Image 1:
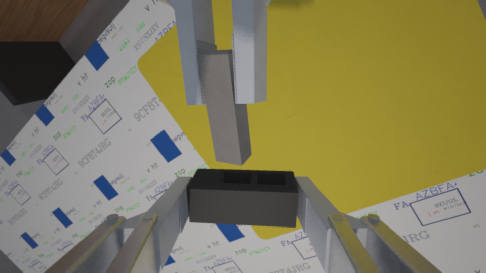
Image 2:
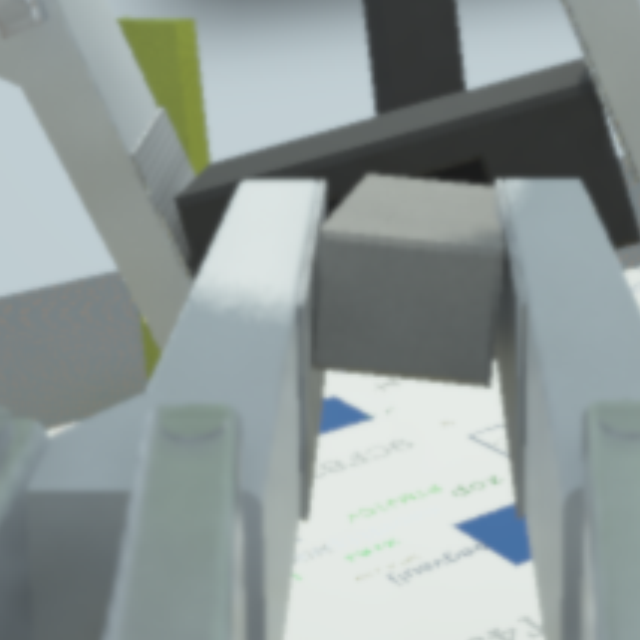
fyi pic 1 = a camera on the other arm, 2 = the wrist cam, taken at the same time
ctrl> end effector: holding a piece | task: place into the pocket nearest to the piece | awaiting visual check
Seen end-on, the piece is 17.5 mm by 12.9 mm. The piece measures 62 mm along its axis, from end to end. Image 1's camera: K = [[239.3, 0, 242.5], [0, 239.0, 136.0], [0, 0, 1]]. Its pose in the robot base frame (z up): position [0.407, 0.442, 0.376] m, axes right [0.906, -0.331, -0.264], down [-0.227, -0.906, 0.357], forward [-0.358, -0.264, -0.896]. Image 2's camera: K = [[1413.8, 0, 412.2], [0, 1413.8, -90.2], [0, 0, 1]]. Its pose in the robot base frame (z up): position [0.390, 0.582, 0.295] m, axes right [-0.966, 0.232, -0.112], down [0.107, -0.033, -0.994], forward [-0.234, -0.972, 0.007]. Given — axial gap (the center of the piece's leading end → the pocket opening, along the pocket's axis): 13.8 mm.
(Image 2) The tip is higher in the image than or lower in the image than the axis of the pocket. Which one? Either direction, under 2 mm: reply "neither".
Higher
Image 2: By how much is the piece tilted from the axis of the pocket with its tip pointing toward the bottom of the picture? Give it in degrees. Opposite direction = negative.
8
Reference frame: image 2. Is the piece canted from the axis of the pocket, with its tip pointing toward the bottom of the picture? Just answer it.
Yes
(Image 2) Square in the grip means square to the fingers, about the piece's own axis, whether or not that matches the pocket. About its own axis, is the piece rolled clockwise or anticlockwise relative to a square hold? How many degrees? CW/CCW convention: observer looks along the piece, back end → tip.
6 degrees clockwise
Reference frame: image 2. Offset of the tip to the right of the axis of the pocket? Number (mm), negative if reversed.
0.1
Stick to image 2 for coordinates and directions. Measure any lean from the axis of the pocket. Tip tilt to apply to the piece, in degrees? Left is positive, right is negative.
-2°
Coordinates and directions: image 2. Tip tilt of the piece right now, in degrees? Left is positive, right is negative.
+2°
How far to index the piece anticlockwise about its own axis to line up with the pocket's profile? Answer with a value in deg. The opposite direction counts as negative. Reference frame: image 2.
22
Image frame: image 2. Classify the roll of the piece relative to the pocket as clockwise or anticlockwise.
Clockwise
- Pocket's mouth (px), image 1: (236, 177)
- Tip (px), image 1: (234, 158)
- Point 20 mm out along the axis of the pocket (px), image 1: (235, 147)
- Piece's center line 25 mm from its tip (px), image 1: (228, 120)
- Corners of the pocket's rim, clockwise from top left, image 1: (223, 171), (251, 172), (250, 183), (220, 182)
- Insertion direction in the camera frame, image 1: [0.01, 0.94, 0.33]
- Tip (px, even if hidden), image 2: (427, 228)
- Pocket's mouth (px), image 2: (433, 221)
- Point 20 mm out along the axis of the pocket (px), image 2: (423, 260)
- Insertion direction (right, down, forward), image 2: [0.08, -0.04, 1.00]
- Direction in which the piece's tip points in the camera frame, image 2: [0.04, 0.10, 0.99]
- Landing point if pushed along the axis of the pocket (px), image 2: (434, 203)
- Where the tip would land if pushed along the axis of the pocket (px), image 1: (234, 178)
